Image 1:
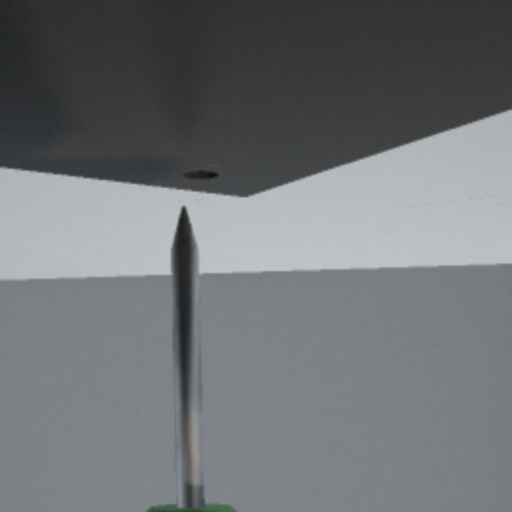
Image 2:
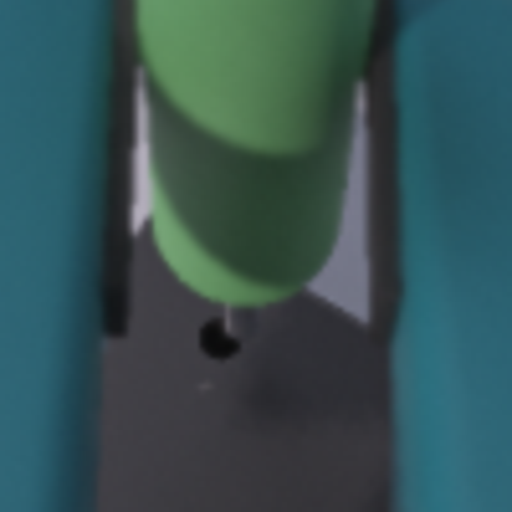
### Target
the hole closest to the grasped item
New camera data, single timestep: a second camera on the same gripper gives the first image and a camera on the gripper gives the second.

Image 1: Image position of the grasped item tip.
[183, 206]

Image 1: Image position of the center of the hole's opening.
[200, 175]

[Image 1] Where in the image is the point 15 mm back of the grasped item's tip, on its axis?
[187, 381]

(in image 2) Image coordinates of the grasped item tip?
[242, 337]

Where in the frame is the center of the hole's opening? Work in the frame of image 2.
[220, 338]

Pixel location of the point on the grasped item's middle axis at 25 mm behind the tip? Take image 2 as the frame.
[246, 225]

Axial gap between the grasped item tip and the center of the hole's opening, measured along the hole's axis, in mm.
2.8 mm

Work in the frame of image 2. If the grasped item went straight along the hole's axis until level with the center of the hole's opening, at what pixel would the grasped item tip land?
[241, 352]

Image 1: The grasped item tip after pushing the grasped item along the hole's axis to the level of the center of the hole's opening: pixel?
[183, 172]

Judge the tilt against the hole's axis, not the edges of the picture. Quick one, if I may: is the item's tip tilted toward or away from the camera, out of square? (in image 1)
Away

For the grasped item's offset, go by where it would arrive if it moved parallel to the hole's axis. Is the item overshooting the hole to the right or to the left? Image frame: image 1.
left

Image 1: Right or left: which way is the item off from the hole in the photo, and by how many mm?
Left, 1.5 mm

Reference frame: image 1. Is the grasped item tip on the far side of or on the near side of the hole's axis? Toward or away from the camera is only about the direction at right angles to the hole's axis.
near side

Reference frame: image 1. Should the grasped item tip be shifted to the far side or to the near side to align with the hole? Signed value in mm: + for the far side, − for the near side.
1.0

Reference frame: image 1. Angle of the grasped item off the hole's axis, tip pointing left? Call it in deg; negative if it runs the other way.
1

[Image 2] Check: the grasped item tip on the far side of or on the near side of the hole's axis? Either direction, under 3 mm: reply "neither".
neither

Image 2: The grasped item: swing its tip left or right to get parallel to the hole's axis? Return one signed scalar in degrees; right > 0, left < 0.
-1

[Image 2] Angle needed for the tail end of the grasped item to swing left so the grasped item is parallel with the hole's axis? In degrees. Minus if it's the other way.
-1
